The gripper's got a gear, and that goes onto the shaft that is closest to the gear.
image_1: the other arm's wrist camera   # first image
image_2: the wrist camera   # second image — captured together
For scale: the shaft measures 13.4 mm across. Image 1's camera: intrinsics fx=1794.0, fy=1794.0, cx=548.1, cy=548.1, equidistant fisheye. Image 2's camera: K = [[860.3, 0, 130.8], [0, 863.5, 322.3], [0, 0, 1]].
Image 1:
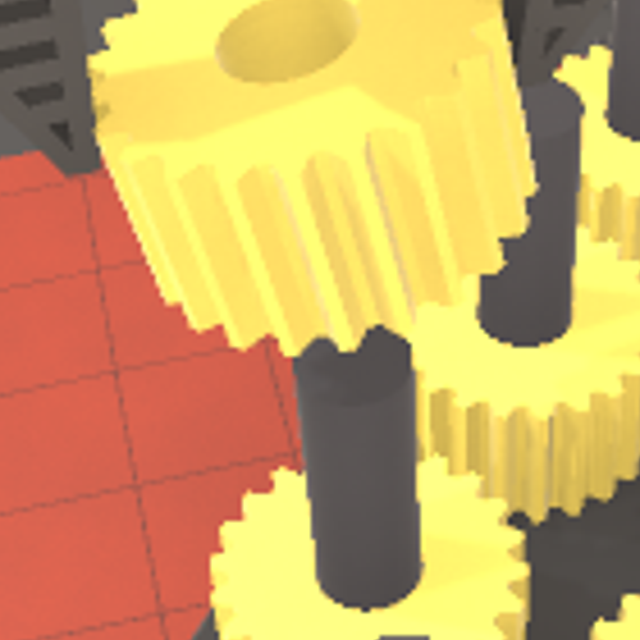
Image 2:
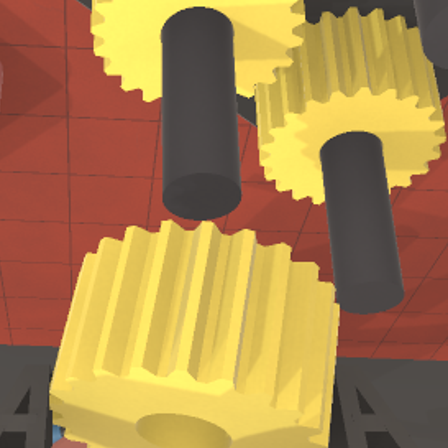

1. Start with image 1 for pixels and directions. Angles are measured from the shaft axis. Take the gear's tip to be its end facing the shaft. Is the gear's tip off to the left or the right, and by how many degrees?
The right, 10°
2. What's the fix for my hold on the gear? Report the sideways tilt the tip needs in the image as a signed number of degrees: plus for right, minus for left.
-10°
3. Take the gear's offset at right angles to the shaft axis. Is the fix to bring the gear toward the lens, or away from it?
Toward the lens, 2 mm.
